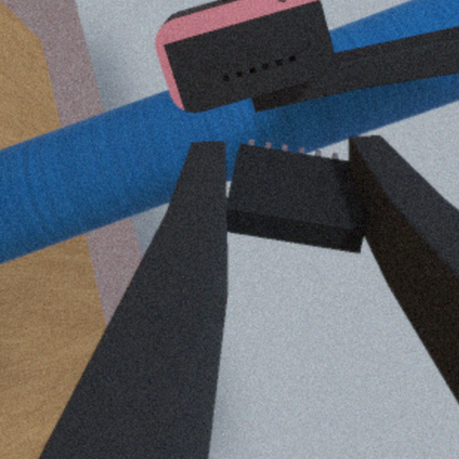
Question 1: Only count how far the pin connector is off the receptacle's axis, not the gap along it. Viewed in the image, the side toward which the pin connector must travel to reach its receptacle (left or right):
Left
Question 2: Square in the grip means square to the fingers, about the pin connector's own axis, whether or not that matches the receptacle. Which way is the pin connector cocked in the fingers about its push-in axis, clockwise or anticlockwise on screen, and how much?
clockwise, 9°
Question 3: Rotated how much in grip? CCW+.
-9°
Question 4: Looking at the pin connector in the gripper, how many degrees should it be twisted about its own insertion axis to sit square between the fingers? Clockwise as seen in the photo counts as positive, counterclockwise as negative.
-9°
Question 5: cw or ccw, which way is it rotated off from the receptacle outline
cw
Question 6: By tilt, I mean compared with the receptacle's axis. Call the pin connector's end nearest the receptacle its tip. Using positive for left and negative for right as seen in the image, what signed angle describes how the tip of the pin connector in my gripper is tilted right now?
-7°
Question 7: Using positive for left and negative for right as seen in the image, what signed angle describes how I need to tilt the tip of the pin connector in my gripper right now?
7°
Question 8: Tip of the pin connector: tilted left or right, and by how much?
Right by 7°
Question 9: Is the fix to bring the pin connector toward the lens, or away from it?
Toward the lens, 11.7 mm.
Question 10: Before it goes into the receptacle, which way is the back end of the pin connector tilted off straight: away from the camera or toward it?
The back end is tilted 2° away from the camera.
